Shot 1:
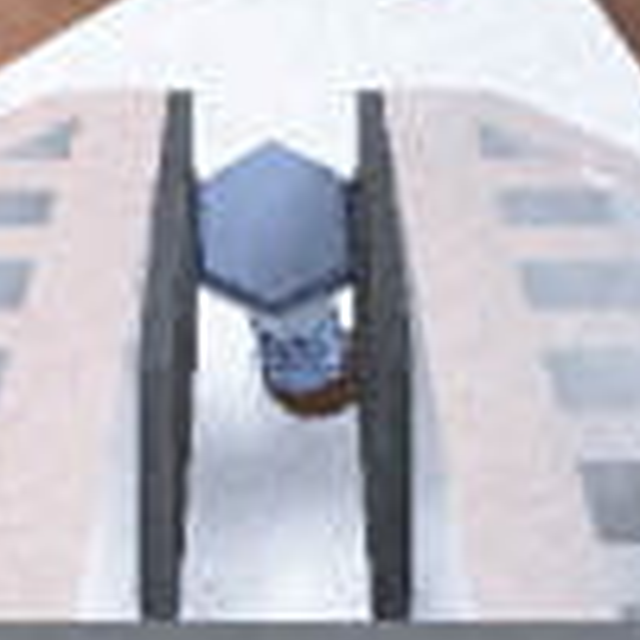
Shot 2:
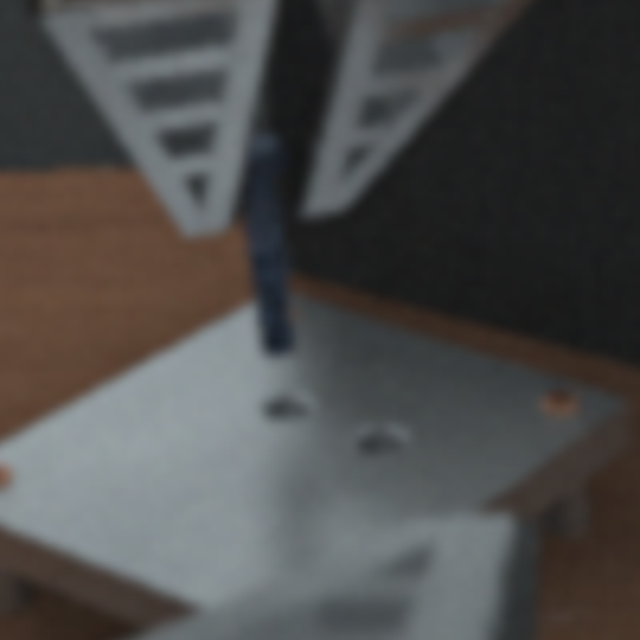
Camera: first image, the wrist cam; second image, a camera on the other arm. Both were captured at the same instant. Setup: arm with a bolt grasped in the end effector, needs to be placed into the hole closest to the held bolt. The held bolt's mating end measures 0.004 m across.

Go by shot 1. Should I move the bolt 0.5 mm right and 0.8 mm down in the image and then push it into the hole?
Not yet. That move goes the wrong way. Swing the bolt's back end 2.0 degrees right, pivoting on its tip. Shift the bolt 0.5 mm right and 0.8 mm up in the image. Then slide it straight in.
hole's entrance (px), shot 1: x=314, y=365
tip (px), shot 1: x=302, y=350
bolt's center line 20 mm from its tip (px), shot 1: x=279, y=252
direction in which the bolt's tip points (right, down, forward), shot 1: [0.05, 0.35, 0.94]
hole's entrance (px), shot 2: x=286, y=407
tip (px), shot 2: x=278, y=349
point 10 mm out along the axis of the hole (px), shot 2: x=279, y=328
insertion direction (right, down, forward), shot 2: [0.02, 0.89, 0.46]
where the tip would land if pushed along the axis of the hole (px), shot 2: x=284, y=411
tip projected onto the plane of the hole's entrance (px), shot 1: x=303, y=382
